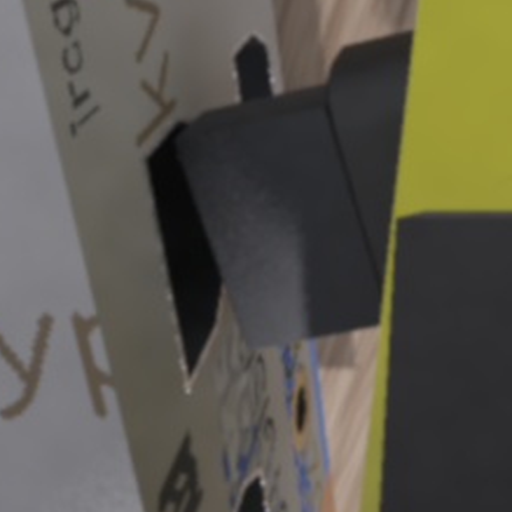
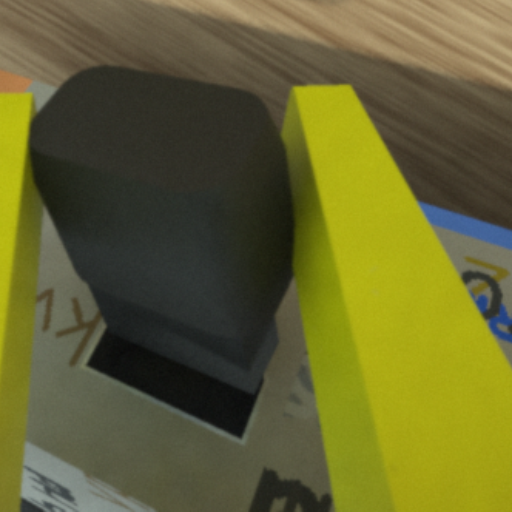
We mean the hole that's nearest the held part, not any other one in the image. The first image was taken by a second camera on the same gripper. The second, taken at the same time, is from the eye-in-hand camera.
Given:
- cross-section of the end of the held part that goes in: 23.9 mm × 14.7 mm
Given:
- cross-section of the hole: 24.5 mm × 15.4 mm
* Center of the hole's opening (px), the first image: (193, 235)
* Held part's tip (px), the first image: (231, 218)
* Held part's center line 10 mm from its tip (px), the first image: (319, 199)
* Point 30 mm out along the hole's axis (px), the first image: (486, 231)
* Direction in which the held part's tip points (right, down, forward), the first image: [-0.97, 0.21, 0.14]
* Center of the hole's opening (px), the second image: (181, 355)
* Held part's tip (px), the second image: (200, 321)
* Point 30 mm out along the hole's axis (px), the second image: (180, 247)
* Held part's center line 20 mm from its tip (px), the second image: (175, 239)
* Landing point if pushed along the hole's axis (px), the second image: (199, 329)
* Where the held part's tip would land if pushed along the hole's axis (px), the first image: (209, 218)

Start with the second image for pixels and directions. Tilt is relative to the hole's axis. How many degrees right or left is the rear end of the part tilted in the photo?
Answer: 10° left.

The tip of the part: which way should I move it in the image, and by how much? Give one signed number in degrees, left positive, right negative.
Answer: 10°

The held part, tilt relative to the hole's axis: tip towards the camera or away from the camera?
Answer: Towards

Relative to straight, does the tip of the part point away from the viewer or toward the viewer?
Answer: toward

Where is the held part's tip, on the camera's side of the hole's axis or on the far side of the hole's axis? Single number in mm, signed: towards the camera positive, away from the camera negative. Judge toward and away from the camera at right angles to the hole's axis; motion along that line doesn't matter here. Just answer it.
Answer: -4

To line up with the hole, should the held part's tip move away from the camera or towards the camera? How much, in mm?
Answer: 4 mm towards

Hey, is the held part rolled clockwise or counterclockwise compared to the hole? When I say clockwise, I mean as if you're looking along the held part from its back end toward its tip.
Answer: Clockwise

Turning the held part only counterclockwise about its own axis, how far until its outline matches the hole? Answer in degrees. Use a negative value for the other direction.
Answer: 4
